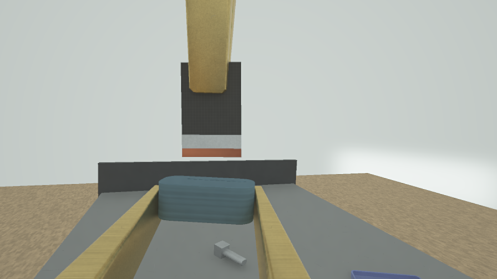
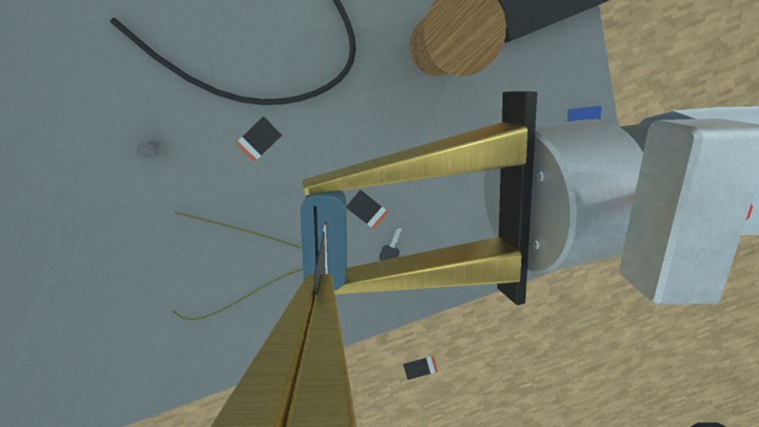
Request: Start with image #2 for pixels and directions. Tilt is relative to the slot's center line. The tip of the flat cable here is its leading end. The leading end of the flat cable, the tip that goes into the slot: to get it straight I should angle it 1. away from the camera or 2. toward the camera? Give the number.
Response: 1
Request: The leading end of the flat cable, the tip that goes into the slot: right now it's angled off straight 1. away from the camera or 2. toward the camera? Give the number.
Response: 2
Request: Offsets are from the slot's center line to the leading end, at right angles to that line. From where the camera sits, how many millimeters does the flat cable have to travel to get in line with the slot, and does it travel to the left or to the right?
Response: 6 mm, to the left
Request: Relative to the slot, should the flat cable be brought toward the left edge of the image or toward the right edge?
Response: It should be brought toward the left edge.
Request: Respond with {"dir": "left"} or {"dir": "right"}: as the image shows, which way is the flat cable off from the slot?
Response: {"dir": "right"}
